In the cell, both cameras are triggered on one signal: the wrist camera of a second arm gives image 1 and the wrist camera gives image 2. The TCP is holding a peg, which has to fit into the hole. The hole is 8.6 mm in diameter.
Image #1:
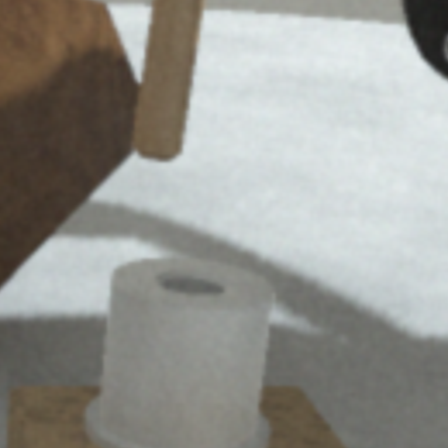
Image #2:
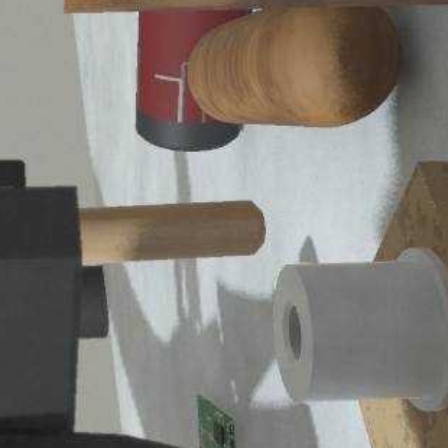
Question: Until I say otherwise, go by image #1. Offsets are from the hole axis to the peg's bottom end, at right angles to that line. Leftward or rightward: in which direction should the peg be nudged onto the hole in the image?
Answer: Rightward

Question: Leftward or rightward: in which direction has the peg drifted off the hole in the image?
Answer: Leftward

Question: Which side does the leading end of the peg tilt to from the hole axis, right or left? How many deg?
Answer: 2° left

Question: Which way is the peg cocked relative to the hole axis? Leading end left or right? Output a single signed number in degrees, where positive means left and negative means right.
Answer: 2

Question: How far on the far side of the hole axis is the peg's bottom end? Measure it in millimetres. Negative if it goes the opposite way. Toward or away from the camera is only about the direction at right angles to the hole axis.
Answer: 27.1

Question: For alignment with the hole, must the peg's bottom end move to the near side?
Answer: yes
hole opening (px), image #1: (192, 282)
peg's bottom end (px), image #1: (155, 157)
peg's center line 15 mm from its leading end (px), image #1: (170, 58)
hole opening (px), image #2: (291, 332)
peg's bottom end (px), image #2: (259, 227)
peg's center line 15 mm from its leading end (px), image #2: (151, 232)
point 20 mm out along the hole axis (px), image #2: (165, 337)
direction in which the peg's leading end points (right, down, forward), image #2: [1.00, -0.05, 0.07]
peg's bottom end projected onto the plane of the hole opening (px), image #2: (333, 224)
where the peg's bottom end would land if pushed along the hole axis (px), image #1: (148, 222)
